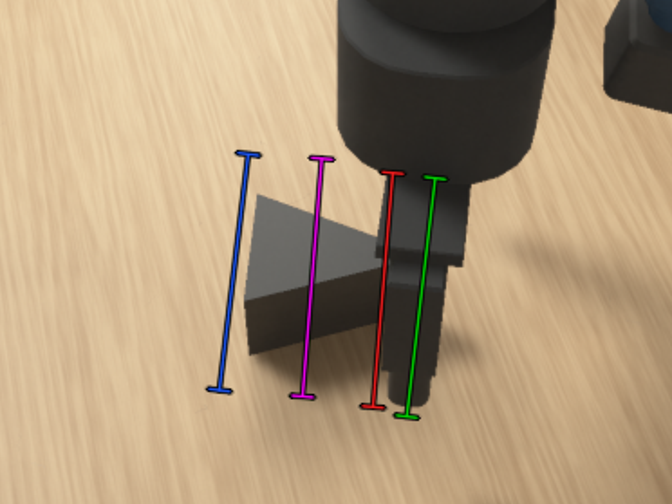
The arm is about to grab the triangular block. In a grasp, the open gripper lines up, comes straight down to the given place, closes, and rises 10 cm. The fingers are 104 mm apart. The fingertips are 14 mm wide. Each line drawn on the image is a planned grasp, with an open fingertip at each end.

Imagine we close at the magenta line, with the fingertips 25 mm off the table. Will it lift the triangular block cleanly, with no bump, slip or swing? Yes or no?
Yes
